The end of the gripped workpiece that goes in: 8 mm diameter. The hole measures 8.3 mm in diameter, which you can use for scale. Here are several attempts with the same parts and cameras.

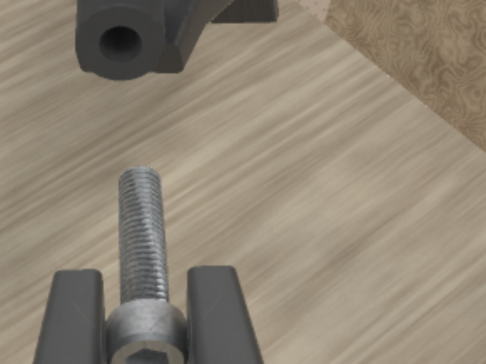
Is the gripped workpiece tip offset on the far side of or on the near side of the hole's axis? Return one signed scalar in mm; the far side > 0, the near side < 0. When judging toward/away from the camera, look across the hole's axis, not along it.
+12.0

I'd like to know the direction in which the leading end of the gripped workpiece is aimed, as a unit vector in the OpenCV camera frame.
[-0.03, -0.68, 0.73]

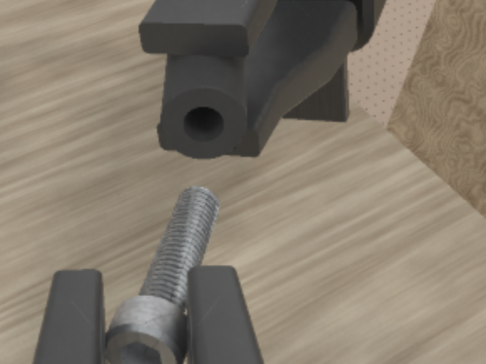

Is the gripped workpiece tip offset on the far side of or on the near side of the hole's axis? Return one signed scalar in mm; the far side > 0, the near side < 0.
+2.0

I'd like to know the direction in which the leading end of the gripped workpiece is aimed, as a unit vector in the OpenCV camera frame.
[0.27, -0.56, 0.78]

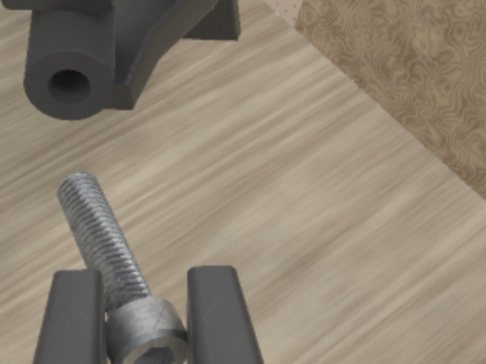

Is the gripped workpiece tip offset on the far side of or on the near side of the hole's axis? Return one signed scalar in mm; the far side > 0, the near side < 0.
+4.6

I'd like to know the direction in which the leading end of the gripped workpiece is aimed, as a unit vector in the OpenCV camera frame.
[-0.33, -0.64, 0.69]

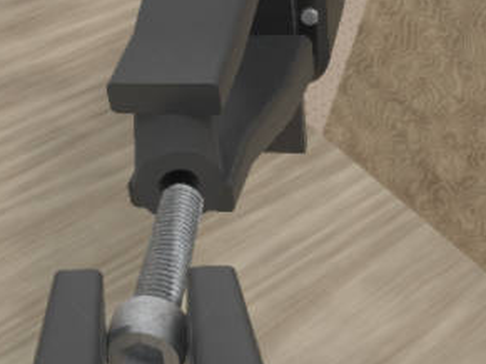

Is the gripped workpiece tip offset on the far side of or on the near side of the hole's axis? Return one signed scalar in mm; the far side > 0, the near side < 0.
-5.7

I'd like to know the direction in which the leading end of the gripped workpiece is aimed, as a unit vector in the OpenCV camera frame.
[0.18, -0.57, 0.80]

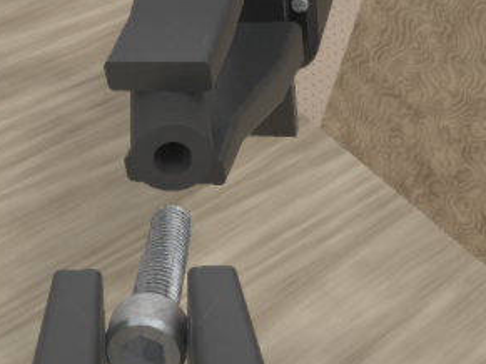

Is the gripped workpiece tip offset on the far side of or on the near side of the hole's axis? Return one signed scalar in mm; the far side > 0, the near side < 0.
-2.8

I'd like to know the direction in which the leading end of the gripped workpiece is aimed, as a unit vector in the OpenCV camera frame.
[0.14, -0.45, 0.88]
